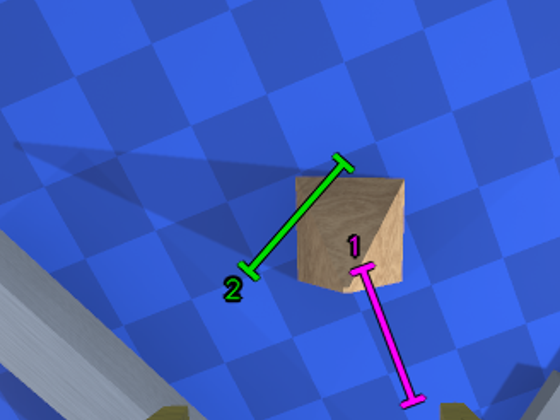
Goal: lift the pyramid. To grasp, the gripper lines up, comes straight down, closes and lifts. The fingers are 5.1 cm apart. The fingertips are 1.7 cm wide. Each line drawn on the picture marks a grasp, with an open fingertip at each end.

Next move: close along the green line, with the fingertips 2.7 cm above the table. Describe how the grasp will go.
It slips out as the fingers close.
